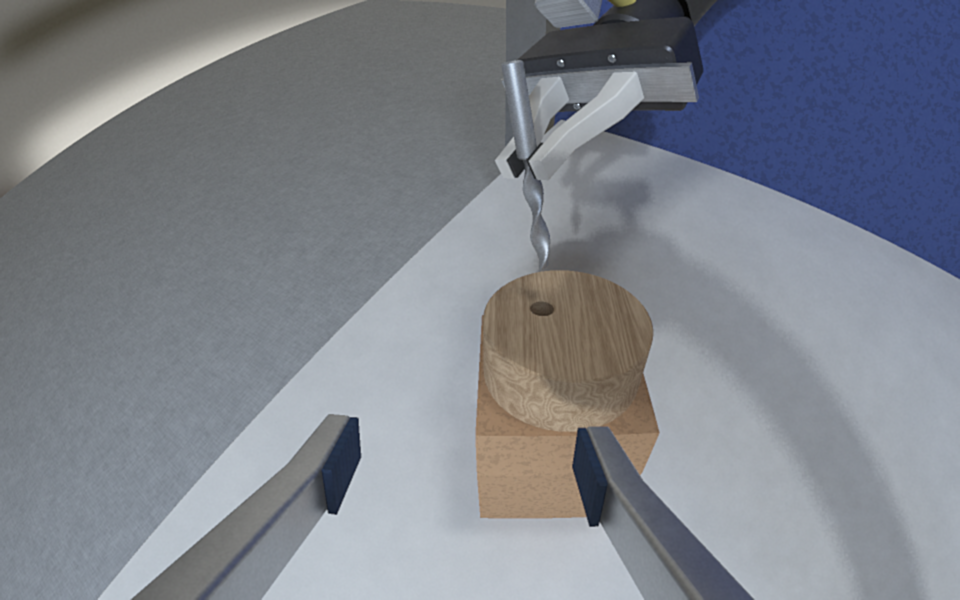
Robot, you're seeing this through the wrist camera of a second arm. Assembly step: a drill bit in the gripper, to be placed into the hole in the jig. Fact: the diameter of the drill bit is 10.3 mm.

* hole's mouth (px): (542, 307)
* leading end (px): (544, 265)
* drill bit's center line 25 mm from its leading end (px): (537, 221)
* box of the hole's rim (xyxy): [530, 300, 554, 315]
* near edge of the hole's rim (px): (541, 315)
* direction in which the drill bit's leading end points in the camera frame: [0.18, 0.87, 0.46]
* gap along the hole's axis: 21.0 mm
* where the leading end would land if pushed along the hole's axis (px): (541, 297)
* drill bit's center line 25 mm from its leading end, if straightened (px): (546, 223)
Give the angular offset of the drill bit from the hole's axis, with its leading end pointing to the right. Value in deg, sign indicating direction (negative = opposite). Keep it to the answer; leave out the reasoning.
+11
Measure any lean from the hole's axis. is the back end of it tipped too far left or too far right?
left
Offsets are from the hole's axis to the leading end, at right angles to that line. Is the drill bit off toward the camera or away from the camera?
away from the camera
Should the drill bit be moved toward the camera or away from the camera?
toward the camera
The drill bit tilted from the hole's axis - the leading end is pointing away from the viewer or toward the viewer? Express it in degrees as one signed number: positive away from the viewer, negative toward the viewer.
-7
